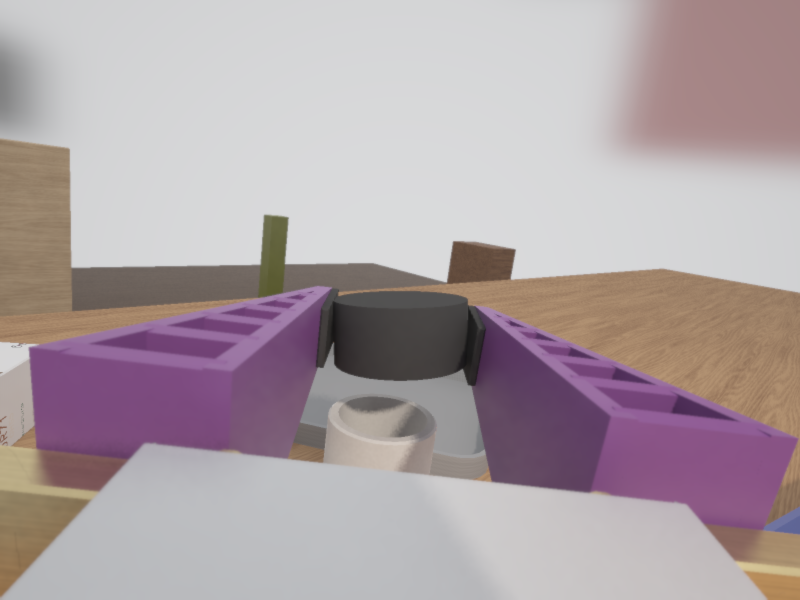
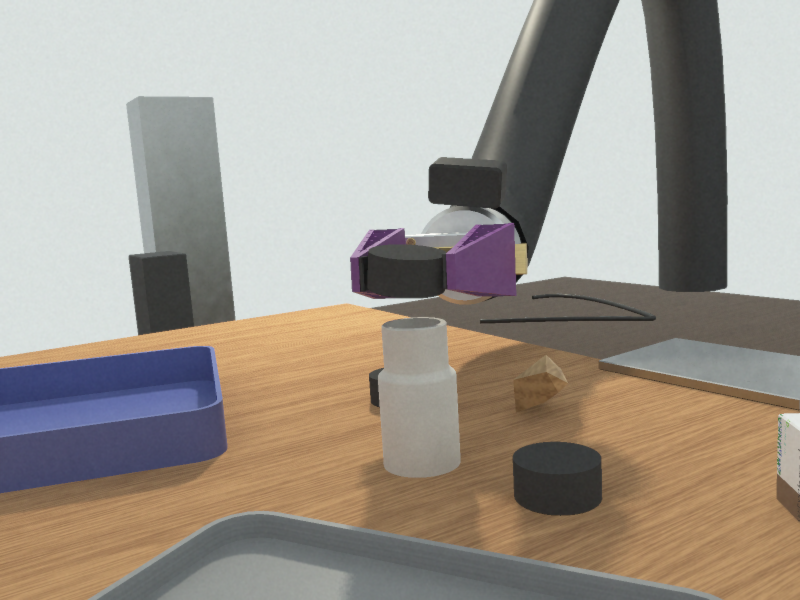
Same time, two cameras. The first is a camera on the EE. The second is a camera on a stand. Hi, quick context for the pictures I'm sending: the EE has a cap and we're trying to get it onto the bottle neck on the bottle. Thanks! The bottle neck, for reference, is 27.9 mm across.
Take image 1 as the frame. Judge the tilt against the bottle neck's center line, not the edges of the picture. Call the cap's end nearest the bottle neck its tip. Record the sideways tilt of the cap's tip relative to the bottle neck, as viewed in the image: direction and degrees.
Right, 7°
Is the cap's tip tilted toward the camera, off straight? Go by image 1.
Yes.
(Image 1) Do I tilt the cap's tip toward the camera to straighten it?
No.
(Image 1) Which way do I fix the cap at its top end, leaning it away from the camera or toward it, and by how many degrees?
Toward the camera, 4°
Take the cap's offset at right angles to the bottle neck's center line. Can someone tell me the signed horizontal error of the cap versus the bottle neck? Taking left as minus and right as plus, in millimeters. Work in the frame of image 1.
+2 mm
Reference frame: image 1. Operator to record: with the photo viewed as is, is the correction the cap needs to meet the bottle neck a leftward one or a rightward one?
Leftward
